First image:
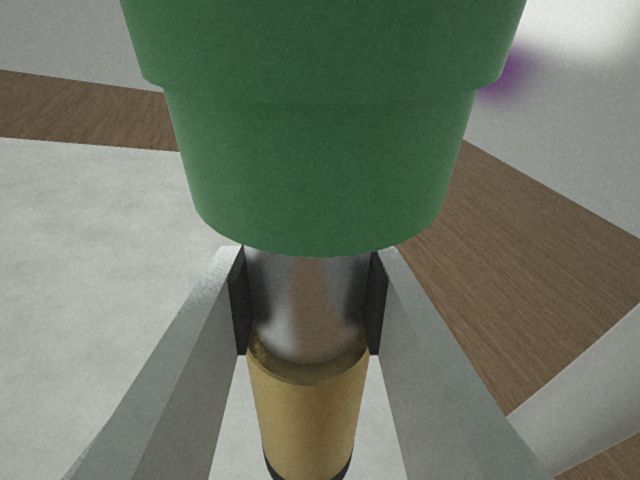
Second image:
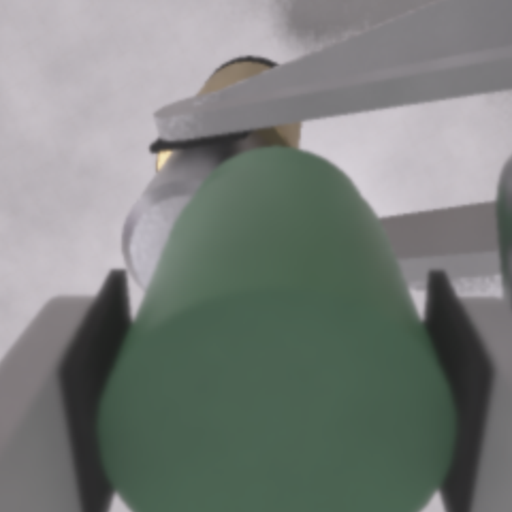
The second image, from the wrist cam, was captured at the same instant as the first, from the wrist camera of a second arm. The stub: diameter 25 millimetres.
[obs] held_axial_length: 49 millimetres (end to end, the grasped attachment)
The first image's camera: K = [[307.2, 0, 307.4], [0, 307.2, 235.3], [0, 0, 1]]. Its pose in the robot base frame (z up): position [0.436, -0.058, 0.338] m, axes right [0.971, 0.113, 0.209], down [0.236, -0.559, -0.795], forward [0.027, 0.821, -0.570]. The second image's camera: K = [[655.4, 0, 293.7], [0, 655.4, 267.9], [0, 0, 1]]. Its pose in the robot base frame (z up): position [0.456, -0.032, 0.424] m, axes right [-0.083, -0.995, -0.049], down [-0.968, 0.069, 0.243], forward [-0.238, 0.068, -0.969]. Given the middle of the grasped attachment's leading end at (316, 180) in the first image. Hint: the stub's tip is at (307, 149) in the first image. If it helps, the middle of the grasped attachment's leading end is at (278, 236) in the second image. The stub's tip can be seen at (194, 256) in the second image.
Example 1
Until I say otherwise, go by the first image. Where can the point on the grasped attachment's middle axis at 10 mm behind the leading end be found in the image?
(318, 94)

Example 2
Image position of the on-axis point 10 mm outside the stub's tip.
(307, 82)

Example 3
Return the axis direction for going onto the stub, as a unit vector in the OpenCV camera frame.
[0.00, 0.83, 0.56]

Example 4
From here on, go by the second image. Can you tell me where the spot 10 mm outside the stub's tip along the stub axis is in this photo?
(182, 284)

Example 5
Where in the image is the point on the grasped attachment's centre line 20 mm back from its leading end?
(278, 295)

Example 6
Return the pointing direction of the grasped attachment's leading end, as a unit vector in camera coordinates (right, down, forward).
[-0.02, -0.43, 0.90]

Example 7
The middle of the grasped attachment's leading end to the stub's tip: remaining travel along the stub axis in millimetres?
0.8 mm

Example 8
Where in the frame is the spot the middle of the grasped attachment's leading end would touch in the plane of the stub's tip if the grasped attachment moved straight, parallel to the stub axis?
(278, 234)

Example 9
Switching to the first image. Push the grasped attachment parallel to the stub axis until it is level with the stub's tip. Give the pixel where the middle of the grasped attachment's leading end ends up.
(316, 187)

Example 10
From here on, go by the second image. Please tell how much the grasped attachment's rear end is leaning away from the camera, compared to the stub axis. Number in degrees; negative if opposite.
-1

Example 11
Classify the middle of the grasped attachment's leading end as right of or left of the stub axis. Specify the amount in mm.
12.3 mm right

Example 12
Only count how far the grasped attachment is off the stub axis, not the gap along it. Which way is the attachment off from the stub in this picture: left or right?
right

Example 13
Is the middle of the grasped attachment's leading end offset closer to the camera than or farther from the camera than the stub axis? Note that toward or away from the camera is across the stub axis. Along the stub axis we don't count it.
closer

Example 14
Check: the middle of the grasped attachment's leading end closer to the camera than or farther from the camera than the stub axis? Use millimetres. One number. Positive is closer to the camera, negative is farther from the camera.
7.7

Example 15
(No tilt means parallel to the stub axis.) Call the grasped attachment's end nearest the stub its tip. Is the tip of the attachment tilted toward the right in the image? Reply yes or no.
no

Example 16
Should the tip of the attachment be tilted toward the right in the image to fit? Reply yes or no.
yes

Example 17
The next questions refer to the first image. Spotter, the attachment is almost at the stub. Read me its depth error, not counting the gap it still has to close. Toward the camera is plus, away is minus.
+14.5 mm

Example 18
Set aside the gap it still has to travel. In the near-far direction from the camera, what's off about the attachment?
It's too near the camera.
